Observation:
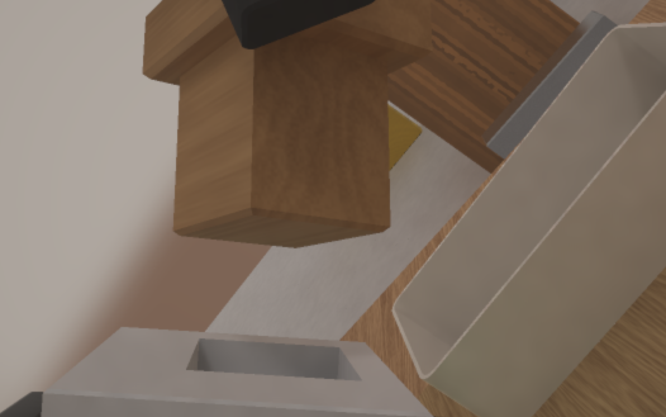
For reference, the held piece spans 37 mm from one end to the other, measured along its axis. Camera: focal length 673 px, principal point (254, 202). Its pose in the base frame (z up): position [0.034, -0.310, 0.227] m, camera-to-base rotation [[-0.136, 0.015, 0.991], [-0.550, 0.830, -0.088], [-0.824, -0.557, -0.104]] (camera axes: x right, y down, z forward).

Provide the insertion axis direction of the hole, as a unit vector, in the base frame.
[0.00, 0.87, -0.50]
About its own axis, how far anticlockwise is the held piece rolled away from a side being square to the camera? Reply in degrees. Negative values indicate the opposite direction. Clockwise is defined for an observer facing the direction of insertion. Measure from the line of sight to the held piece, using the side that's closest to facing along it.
33
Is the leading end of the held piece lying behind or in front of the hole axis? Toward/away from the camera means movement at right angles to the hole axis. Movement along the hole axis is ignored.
in front
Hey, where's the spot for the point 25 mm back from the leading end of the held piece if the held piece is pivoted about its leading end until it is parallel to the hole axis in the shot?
(288, 59)
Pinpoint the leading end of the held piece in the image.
(277, 234)
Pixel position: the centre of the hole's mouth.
(271, 357)
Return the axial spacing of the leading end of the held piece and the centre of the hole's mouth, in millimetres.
18 mm
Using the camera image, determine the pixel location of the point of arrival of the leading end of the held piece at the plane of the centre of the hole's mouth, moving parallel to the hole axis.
(269, 362)
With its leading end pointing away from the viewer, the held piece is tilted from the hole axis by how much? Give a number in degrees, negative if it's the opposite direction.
-10
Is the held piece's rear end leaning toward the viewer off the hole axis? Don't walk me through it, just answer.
no
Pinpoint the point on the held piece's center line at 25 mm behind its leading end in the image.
(279, 69)
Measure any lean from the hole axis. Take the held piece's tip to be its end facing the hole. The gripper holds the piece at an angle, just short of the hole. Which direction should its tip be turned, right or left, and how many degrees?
Left, 3 degrees
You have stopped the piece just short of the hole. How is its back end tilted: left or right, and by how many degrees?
Left, 3°
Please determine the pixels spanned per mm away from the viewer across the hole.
1.4
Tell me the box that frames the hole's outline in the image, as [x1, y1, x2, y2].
[185, 338, 362, 381]
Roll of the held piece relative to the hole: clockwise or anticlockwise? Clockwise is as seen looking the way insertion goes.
anticlockwise
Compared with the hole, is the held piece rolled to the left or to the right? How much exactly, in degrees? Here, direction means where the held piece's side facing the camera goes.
right, 31 degrees
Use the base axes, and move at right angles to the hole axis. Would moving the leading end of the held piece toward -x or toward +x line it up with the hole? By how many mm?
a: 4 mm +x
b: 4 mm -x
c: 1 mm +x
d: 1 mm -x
a
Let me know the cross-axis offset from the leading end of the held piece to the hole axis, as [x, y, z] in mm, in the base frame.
[3.5, -0.4, -0.8]
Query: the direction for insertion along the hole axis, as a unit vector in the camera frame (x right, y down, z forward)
[-0.06, 1.00, -0.02]
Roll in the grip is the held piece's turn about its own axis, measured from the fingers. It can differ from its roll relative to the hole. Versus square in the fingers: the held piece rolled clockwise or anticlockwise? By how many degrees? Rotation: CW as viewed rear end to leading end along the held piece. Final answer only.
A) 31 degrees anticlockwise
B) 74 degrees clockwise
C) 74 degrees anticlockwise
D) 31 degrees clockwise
A
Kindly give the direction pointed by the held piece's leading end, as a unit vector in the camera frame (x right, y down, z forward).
[-0.02, 0.98, -0.20]
